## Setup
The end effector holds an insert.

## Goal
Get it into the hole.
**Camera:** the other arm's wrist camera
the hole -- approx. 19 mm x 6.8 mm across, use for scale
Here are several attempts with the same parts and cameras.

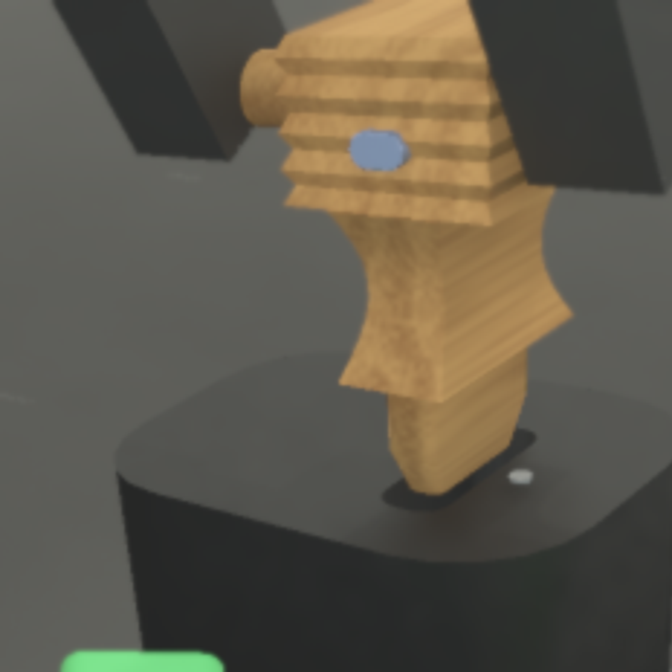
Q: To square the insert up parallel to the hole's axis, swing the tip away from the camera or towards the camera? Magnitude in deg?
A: 0 deg
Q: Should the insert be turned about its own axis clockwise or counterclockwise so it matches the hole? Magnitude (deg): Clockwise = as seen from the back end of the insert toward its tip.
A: 0 deg
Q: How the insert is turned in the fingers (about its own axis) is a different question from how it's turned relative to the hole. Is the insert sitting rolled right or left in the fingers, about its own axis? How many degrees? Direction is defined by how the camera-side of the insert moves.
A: 0 deg

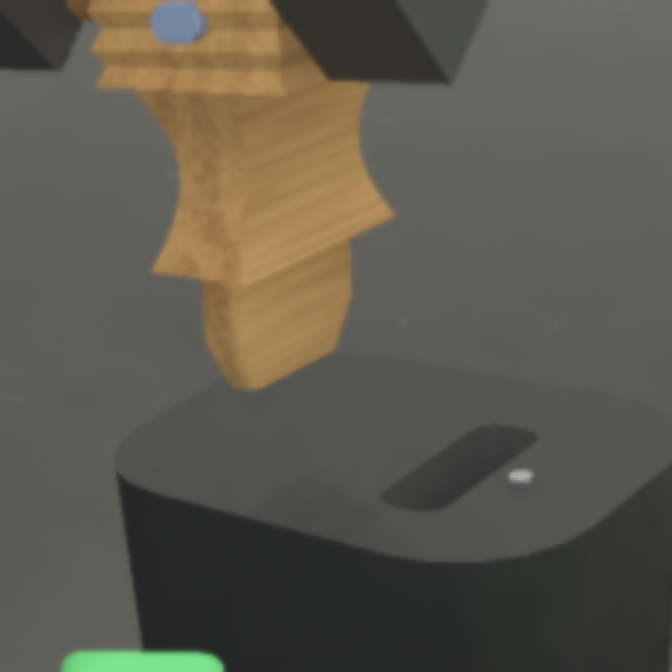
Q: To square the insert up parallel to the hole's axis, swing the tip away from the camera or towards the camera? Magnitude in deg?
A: 2 deg away
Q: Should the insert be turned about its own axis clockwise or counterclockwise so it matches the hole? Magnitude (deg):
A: 0 deg

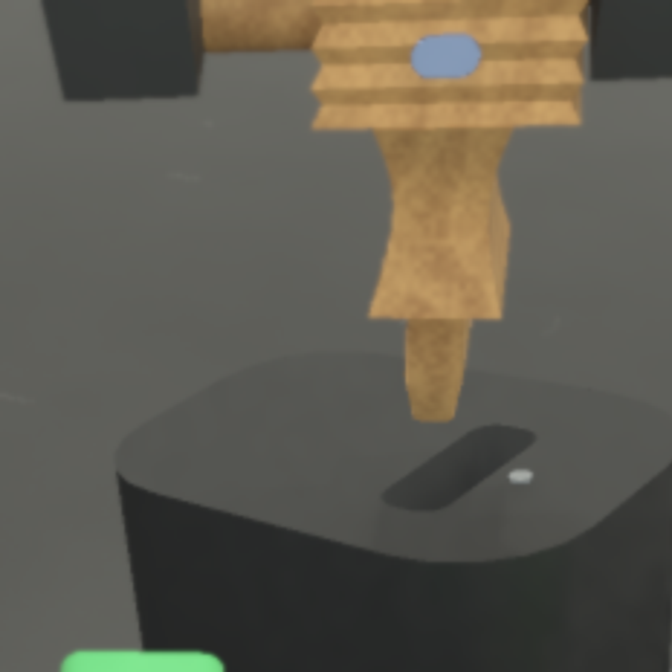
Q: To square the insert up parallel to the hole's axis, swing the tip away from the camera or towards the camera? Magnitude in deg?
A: 2 deg towards
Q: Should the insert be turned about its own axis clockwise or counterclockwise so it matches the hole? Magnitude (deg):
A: 29 deg clockwise

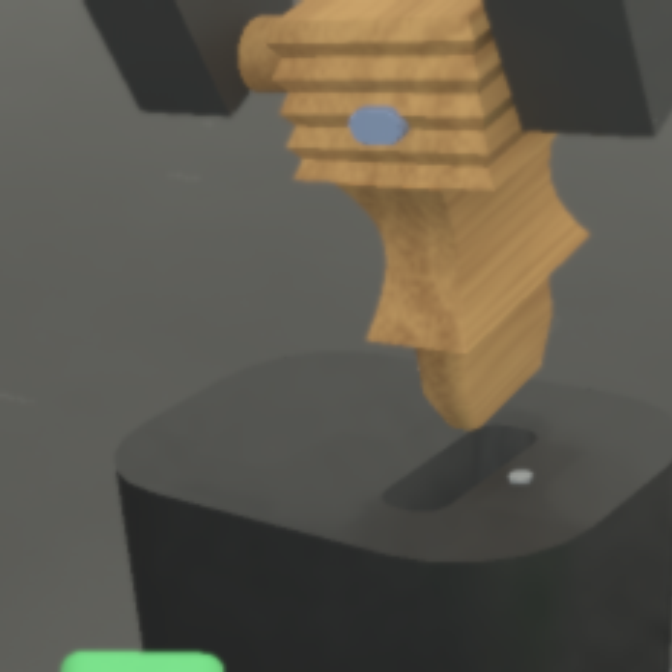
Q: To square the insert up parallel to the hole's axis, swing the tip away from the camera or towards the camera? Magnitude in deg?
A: 8 deg towards
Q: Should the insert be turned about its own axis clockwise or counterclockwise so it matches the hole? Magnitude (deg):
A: 0 deg
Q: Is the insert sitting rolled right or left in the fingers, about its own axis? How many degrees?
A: 0 deg

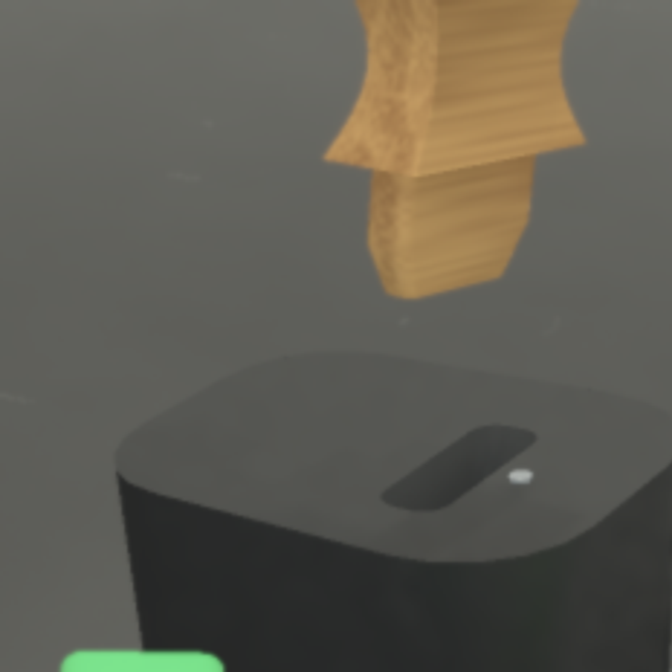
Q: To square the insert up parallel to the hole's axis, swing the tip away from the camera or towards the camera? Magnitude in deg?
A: 5 deg away
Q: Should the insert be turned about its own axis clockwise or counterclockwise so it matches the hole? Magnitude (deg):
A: 9 deg counterclockwise

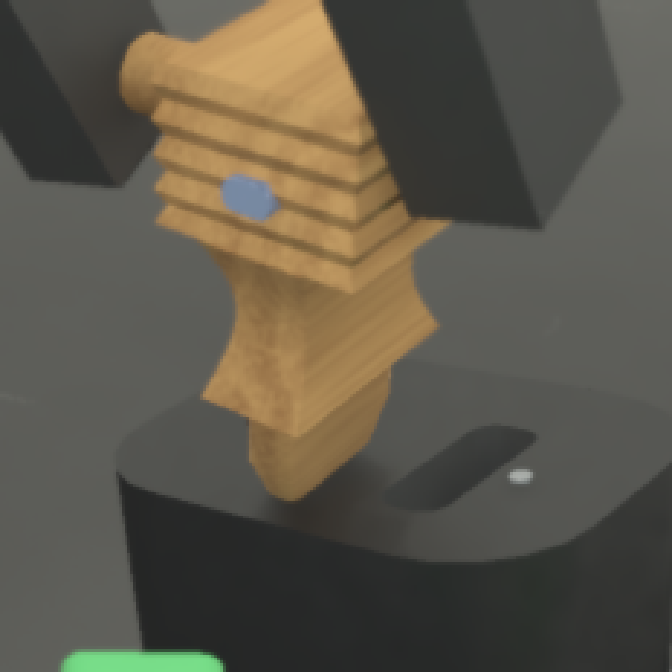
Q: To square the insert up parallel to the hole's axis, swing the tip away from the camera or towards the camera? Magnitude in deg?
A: 11 deg towards
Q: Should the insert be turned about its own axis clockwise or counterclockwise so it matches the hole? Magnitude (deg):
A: 0 deg
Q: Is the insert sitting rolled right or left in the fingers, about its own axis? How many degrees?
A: 1 deg left
